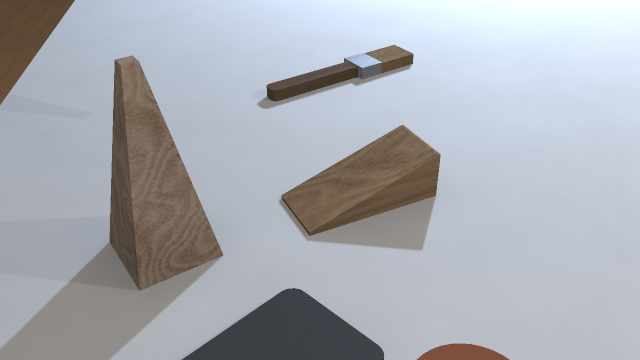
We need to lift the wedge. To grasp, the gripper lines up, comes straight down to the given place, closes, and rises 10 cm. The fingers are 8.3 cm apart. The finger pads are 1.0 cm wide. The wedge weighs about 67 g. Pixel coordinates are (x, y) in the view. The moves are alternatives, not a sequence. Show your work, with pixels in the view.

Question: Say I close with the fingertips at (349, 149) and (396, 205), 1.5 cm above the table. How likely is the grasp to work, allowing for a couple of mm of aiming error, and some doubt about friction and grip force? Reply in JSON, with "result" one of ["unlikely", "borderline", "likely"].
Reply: Way in: clear.
The fingers overlap it by 1.1 cm from their tips.
Width at the pads: 5.1 cm
Once gripped, the pads press on it about 5° from head-on.
Weight: about 67 g
Center of mass: (376, 178), 0.4 cm horizontally from the middle of where it's gripped
The pads can hold that.
Answer: {"result": "likely"}

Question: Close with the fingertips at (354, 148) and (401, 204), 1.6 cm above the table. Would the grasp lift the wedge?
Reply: Way in: clear.
The fingers overlap it by 1.1 cm from their tips.
Width at the pads: 5.1 cm
Once gripped, the pads press on it about 5° from head-on.
Weight: about 67 g
Center of mass: (376, 178), 0.1 cm horizontally from the middle of where it's gripped
The pads can hold that.
Answer: Yes.

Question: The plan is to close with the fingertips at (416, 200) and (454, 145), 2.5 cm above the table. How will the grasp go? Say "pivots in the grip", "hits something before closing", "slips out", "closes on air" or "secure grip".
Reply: Way in: clear.
The fingers overlap it by 1.2 cm from their tips.
They meet a corner or a slope.
That's too steep for friction to hold.
Answer: slips out

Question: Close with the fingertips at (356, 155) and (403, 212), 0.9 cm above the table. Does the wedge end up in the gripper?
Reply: Way in: clear.
The fingers overlap it by 1.9 cm from their tips.
Width at the pads: 5.1 cm
Once gripped, the pads press on it about 5° from head-on.
Weight: about 67 g
Center of mass: (376, 178), 0.2 cm horizontally from the middle of where it's gripped
The pads can hold that.
Answer: Yes.

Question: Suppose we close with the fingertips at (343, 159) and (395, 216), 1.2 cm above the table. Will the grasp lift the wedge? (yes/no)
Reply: Way in: clear.
The fingers overlap it by 1.2 cm from their tips.
Width at the pads: 5.1 cm
Once gripped, the pads press on it head-on.
Weight: about 67 g
Center of mass: (376, 178), 1.1 cm horizontally from the middle of where it's gripped
The pads can hold that.
Answer: yes
